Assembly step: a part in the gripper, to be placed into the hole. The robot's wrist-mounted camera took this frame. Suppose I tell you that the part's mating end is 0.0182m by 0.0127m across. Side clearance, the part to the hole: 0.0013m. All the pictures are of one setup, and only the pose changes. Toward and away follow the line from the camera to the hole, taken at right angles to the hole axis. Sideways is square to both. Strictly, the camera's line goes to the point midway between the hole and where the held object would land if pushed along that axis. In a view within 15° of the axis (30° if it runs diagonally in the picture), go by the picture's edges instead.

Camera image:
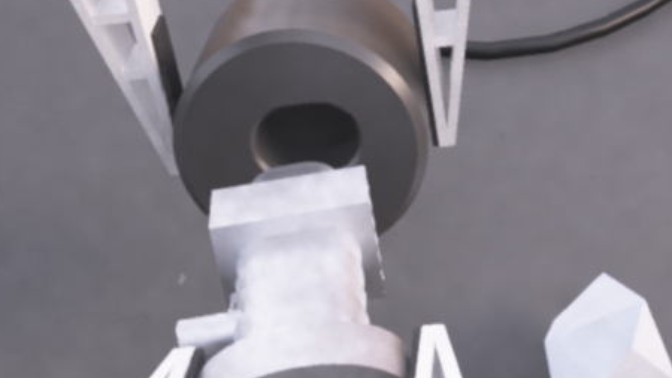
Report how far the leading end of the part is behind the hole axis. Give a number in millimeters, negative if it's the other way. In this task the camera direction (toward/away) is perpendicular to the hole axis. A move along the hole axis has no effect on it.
2
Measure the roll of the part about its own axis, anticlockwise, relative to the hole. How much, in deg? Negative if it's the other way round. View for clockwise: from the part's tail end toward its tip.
0
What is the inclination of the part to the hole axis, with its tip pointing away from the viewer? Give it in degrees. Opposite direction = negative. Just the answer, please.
3

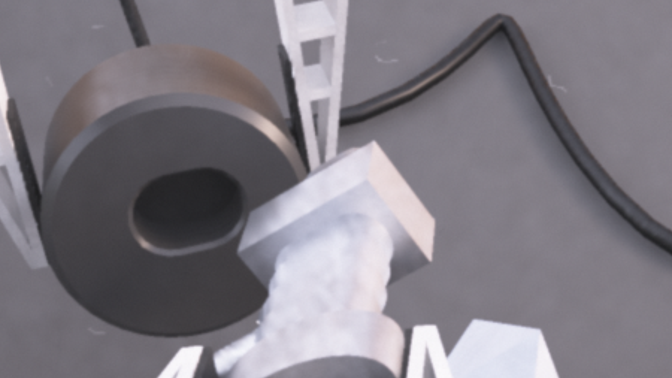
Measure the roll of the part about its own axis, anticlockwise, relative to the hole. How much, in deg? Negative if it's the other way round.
26
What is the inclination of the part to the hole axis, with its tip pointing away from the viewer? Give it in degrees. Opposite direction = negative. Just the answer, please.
-2

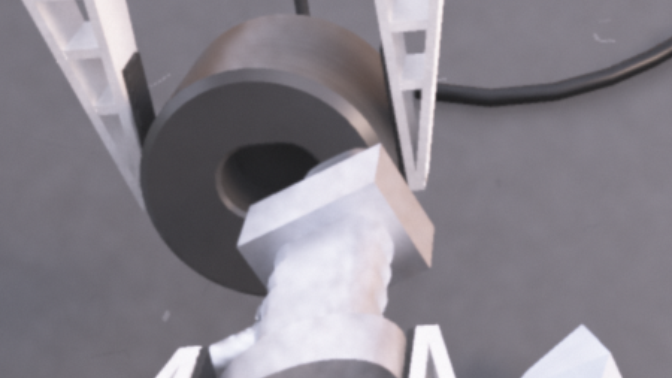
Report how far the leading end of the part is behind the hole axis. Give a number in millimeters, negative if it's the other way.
-12
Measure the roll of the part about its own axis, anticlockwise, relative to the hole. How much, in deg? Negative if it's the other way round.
22
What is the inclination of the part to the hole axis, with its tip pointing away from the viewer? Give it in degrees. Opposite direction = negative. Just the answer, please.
-2

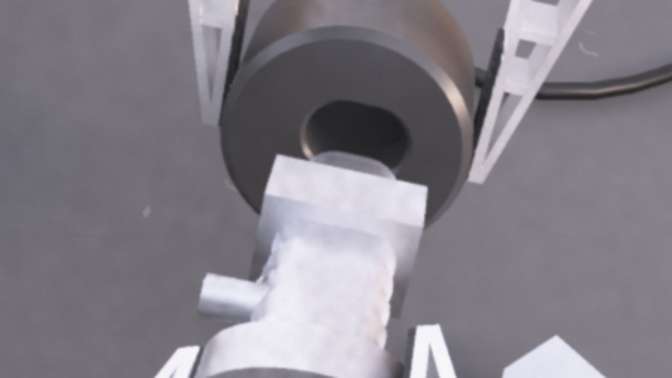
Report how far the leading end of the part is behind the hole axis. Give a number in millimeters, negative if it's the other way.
-1
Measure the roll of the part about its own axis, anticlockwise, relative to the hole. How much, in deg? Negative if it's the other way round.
0
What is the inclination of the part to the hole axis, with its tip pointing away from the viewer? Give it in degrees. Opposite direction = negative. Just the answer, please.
0

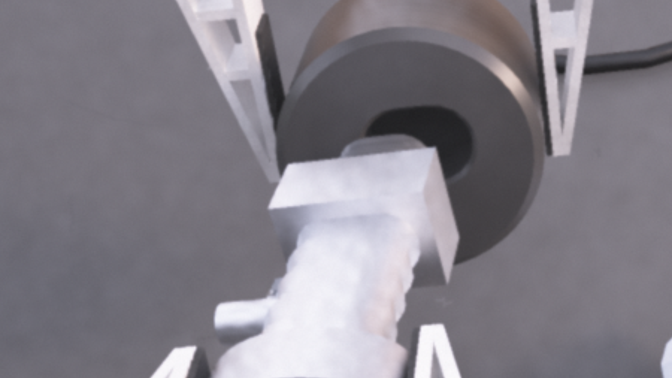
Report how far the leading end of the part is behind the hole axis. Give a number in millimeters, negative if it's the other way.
3
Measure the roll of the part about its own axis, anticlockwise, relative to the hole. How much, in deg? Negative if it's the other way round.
5
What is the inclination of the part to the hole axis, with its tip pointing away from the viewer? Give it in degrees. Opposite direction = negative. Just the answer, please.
-8

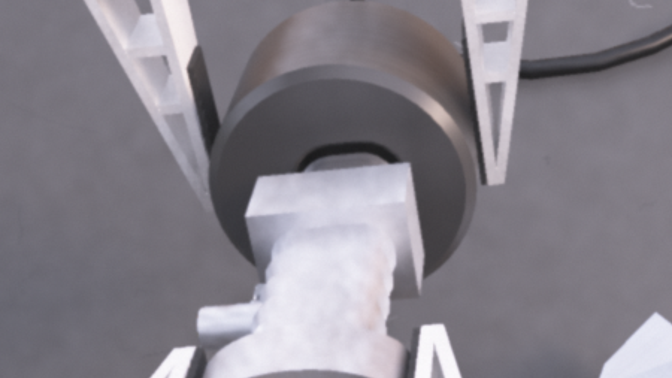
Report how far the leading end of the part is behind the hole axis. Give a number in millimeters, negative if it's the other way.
0
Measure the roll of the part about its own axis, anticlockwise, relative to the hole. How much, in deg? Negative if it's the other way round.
0
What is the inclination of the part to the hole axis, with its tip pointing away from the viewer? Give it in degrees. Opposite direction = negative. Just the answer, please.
0

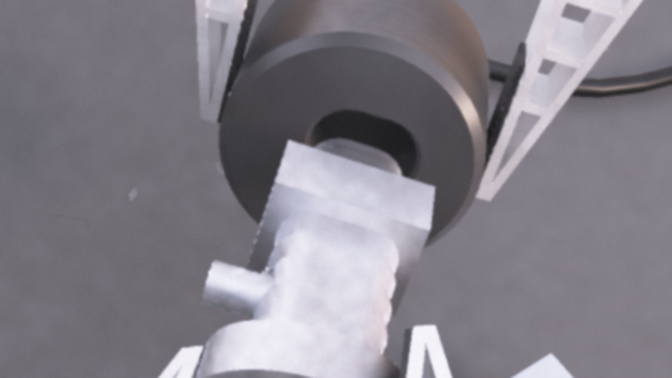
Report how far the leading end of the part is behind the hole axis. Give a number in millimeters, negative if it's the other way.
2
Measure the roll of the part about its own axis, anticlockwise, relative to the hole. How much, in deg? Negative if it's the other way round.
-2
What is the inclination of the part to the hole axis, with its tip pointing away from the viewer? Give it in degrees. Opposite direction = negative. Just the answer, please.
0

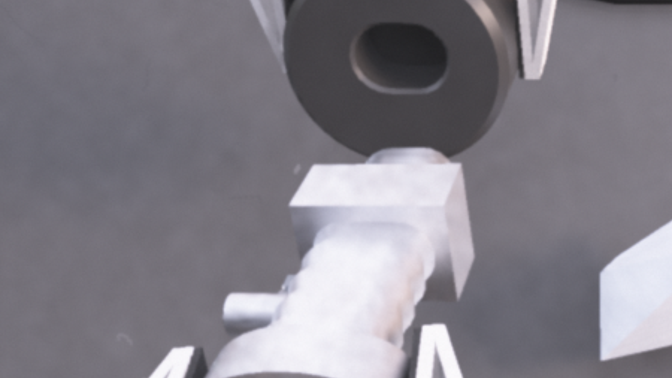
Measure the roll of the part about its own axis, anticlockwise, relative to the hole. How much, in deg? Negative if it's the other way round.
3
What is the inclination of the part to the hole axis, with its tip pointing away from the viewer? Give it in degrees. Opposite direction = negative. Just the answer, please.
0
